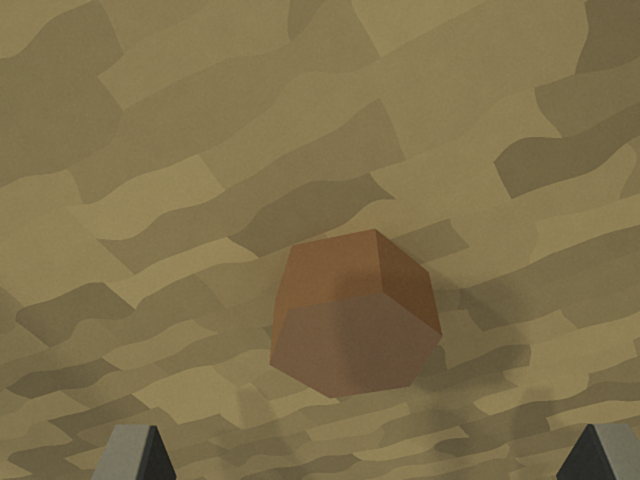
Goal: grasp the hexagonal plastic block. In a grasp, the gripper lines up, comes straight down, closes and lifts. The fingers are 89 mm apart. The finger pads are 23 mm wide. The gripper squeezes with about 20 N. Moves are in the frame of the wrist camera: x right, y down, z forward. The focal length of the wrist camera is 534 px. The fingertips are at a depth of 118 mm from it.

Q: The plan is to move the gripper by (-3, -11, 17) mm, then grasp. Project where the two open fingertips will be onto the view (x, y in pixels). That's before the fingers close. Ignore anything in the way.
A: (175, 380) and (526, 379)

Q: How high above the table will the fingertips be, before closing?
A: 27 mm

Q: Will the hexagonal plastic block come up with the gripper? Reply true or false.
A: false

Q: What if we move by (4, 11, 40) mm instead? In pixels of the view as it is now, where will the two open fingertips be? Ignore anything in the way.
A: (218, 435) and (519, 434)

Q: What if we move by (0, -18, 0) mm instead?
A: (167, 368) and (569, 367)

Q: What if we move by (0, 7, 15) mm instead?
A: (184, 456) and (542, 455)

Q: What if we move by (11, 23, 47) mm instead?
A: (245, 464) and (533, 463)

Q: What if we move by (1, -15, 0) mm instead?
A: (170, 382) and (572, 381)
